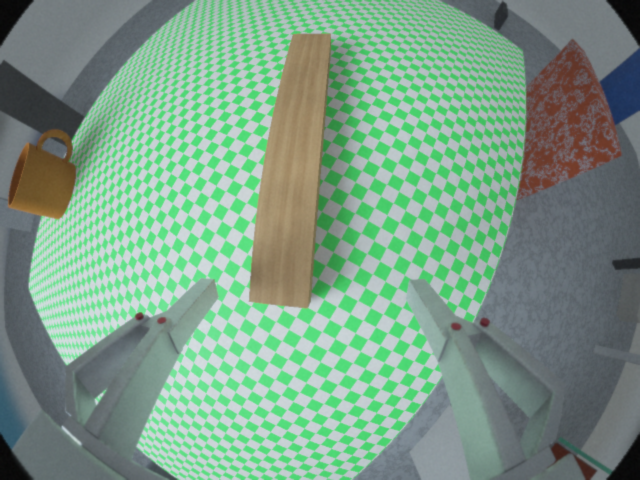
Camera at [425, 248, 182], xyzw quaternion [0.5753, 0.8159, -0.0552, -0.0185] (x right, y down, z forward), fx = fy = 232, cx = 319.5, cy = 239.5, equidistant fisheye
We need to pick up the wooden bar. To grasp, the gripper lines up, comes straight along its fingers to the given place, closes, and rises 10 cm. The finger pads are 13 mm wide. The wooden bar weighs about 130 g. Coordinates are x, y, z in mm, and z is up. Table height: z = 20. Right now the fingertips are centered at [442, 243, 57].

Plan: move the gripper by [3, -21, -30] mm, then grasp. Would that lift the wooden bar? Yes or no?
Yes
